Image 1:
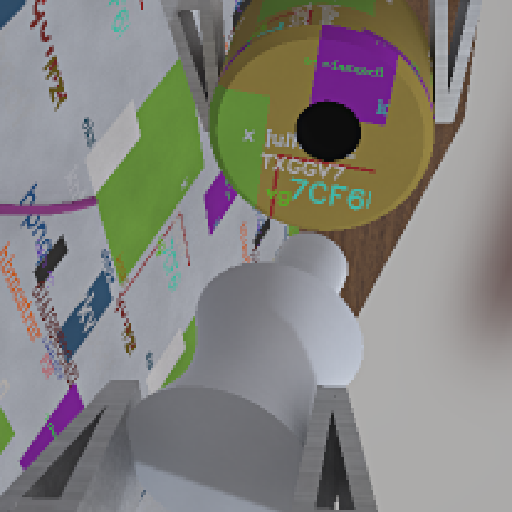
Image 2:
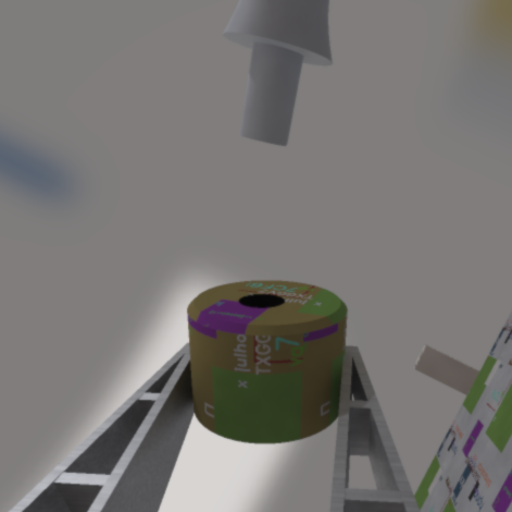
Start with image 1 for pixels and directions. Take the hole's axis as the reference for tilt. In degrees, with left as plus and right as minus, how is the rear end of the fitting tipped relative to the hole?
+10.7°

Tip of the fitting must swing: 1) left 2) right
1

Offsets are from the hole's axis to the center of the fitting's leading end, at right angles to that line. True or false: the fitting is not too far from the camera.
False
